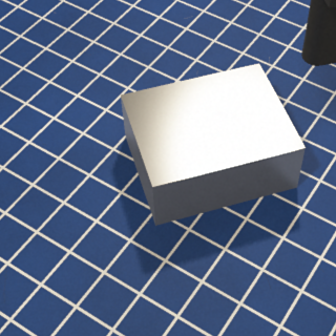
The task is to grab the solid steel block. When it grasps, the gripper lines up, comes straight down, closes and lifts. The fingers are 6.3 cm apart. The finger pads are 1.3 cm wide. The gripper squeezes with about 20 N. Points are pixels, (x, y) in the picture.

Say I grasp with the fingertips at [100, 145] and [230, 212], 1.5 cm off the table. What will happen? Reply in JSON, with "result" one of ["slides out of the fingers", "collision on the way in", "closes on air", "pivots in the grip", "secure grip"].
{"result": "slides out of the fingers"}
